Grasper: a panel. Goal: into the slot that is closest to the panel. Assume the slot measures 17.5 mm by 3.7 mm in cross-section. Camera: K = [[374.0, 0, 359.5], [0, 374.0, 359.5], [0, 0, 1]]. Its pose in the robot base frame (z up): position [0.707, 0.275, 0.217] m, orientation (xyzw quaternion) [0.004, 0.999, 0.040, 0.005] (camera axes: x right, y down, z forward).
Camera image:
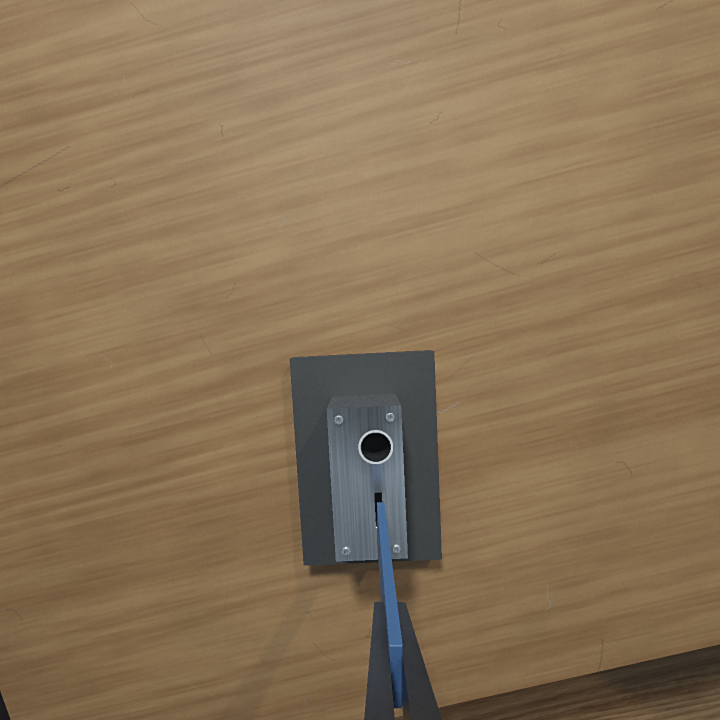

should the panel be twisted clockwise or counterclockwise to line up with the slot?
counterclockwise

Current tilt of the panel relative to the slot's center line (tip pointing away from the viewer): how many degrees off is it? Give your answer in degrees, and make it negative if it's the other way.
0

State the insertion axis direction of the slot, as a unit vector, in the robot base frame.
[0.00, 0.00, -1.00]

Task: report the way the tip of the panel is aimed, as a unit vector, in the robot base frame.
[0.00, 0.00, -1.00]

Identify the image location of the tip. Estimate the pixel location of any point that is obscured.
(380, 520)

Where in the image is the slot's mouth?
(378, 510)

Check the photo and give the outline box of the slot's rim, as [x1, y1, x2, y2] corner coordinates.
[374, 492, 383, 527]

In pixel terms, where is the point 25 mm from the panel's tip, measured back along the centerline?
(383, 552)

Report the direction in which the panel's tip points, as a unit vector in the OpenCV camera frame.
[0.01, -0.08, 1.00]

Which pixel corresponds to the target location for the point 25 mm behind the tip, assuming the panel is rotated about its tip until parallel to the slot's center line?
(383, 552)

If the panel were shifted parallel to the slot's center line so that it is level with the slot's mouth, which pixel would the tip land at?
(379, 508)
